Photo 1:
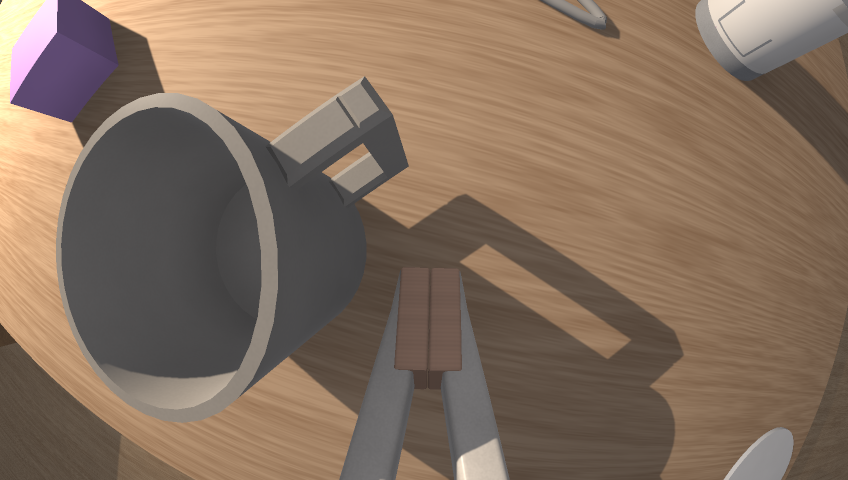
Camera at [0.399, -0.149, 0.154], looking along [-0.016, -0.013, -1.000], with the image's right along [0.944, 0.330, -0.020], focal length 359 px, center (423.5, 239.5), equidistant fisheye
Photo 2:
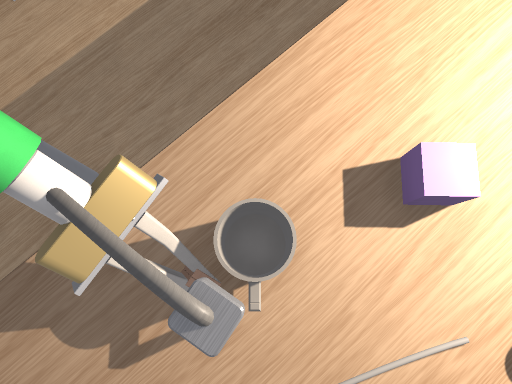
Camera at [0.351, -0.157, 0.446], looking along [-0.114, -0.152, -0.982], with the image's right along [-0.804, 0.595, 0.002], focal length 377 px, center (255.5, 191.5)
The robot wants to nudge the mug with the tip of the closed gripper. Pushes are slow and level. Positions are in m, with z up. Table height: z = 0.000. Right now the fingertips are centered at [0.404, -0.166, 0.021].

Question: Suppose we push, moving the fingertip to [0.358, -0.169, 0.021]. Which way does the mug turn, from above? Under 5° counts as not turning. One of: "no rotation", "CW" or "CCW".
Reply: no rotation
